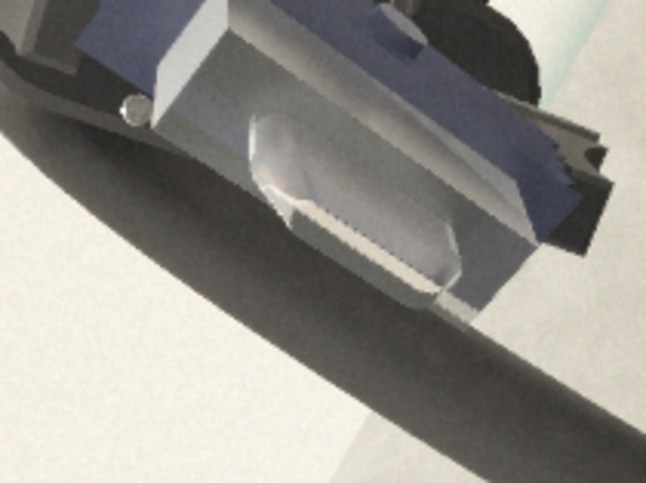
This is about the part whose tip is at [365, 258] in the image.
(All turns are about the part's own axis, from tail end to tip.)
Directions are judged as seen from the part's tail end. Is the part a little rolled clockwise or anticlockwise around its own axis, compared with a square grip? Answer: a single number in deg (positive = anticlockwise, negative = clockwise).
15

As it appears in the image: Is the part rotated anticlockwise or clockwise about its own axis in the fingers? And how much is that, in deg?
15 degrees clockwise

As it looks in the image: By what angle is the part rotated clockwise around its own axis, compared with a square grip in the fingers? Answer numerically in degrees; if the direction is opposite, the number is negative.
15

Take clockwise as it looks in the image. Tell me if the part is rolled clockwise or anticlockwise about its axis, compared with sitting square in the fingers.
Clockwise
